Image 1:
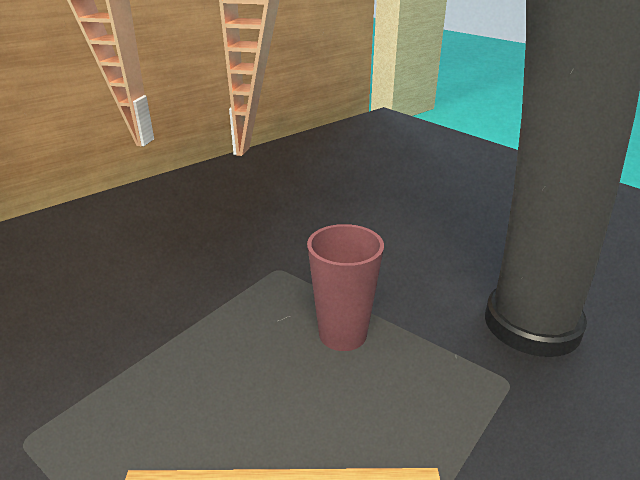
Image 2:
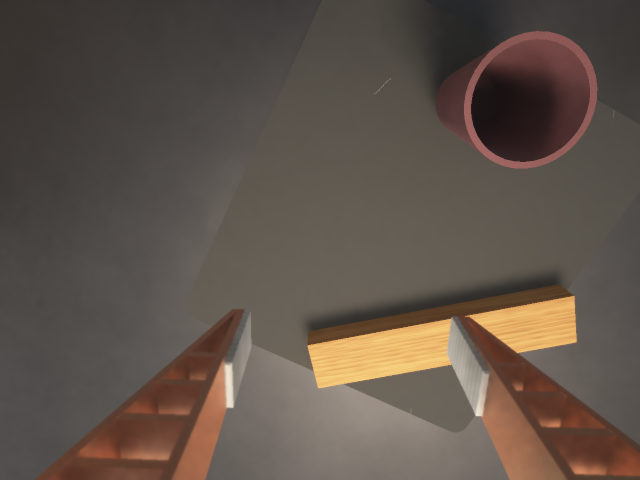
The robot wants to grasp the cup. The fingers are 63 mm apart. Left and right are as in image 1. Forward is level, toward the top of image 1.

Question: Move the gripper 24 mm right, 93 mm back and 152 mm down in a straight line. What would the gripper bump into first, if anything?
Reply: Nothing
